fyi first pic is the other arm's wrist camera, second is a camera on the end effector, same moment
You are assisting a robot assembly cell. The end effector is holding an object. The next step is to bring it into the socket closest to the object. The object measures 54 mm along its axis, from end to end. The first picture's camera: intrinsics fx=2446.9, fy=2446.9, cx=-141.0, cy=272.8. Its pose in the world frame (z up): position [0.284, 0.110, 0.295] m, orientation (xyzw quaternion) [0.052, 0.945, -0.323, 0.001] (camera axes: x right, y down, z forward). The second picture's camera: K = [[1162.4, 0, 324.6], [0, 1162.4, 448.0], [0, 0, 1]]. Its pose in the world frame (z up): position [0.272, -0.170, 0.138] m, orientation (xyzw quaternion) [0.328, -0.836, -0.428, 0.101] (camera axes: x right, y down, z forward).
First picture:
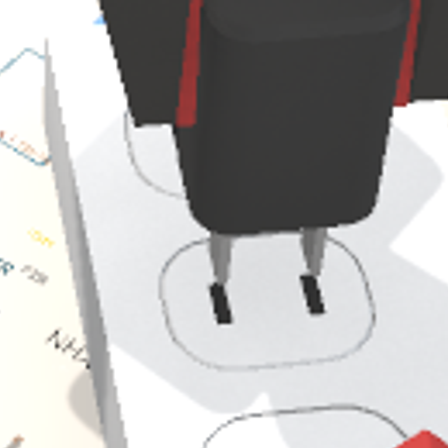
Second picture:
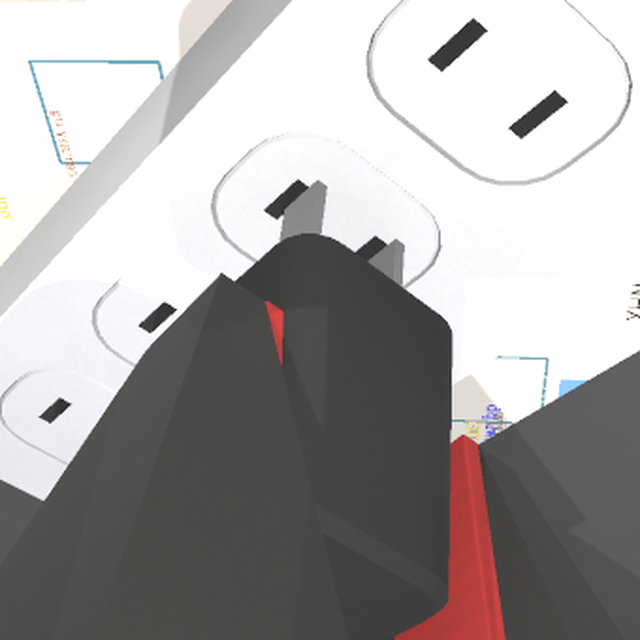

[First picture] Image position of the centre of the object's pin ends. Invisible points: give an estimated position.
(263, 264)

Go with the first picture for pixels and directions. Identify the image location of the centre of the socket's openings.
(266, 299)

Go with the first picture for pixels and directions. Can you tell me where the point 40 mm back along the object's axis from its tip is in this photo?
(291, 55)

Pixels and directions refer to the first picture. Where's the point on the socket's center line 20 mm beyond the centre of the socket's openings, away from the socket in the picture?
(281, 206)

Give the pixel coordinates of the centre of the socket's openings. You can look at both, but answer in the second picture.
(326, 227)

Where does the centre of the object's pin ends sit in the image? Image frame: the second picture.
(345, 225)

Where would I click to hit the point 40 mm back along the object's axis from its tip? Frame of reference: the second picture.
(317, 477)

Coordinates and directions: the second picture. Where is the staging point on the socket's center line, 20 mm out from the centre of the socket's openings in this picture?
(307, 342)

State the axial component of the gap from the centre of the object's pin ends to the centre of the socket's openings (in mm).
3 mm

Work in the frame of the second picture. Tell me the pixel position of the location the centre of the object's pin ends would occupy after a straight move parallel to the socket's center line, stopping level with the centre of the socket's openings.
(347, 211)

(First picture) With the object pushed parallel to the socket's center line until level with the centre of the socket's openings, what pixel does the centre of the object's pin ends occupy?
(262, 276)

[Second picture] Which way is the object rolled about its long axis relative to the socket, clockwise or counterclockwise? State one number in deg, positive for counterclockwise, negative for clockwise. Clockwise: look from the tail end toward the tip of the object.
-1

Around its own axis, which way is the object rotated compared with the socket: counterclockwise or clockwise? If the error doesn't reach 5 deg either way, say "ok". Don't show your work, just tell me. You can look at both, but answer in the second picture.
ok

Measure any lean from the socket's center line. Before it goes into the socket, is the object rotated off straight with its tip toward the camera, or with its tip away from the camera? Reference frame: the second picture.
It's rotated with its tip away from the camera.

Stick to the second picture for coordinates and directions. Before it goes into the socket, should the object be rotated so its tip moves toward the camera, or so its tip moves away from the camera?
It should be rotated so its tip moves toward the camera.

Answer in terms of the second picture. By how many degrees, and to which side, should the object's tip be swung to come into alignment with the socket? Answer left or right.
2 degrees, right

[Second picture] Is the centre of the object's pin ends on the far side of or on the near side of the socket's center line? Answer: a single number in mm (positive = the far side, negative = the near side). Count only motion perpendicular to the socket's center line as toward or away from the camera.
-3

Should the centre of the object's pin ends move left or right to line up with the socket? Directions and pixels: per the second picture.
left

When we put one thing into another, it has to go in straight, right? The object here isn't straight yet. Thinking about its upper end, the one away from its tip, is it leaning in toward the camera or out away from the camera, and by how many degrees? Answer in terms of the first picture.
Out away from the camera, 3 degrees.
